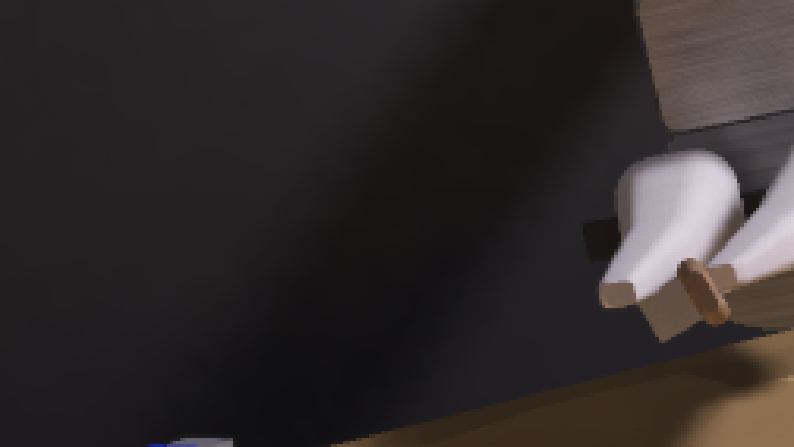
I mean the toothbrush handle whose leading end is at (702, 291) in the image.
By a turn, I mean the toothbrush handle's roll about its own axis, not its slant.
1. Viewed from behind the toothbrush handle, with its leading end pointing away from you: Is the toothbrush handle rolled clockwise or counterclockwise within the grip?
clockwise
